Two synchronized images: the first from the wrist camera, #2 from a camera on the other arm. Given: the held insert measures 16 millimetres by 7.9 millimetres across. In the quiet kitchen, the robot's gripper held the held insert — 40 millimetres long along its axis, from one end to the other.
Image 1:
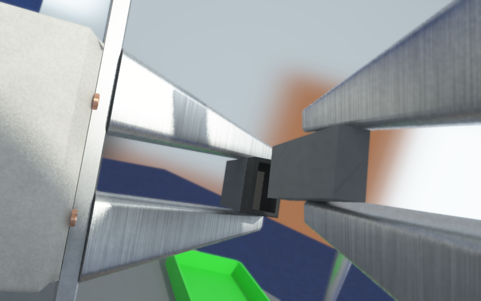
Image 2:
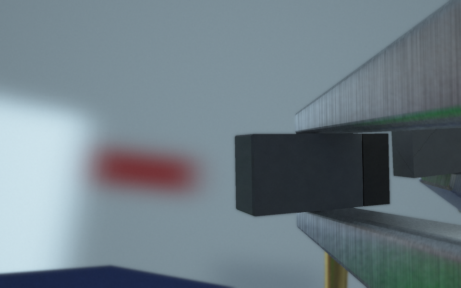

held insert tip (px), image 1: [281, 173]
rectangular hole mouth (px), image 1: [267, 187]
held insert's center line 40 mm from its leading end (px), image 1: [351, 163]
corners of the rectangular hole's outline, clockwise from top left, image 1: [259, 161], [281, 165], [274, 213], [252, 210]
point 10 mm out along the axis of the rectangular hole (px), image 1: [277, 188]
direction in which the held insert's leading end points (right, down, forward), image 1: [-0.29, 0.11, 0.95]
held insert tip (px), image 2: [402, 150]
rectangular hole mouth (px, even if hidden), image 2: [375, 167]
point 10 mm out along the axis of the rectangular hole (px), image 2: [402, 166]
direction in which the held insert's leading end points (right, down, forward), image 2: [-0.93, 0.06, -0.37]
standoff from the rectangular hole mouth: 10.5 mm
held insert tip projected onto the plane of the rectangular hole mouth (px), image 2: [374, 150]
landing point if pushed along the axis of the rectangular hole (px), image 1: [270, 173]
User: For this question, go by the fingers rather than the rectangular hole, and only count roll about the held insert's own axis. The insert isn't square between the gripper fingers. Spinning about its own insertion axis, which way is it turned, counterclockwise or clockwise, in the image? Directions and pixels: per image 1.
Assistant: clockwise
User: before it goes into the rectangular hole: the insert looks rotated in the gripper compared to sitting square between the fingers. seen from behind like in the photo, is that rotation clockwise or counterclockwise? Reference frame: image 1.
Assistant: clockwise
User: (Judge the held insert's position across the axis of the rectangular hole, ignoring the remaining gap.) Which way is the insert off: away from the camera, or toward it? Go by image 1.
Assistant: away
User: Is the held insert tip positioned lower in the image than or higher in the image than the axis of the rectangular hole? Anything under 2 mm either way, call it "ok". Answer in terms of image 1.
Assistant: higher
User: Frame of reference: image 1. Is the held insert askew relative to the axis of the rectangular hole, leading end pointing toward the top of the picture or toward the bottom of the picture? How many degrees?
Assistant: down, 3°
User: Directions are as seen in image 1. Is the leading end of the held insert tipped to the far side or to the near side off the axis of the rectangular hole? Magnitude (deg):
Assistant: 0°
